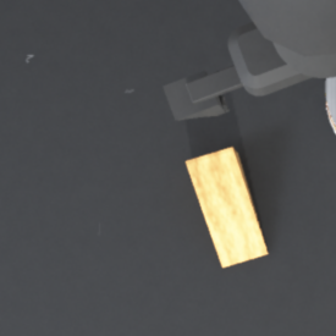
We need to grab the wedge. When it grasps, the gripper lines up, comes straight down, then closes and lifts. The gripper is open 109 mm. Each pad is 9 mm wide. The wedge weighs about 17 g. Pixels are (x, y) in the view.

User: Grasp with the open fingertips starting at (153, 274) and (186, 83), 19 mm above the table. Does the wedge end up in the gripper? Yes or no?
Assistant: No
